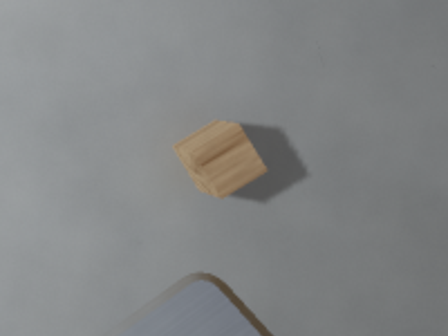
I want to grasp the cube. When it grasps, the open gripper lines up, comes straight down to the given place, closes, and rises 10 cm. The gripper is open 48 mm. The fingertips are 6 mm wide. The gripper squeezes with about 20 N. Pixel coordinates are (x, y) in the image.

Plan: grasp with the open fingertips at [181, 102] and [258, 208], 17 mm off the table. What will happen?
It's held firmly, and lifts cleanly.
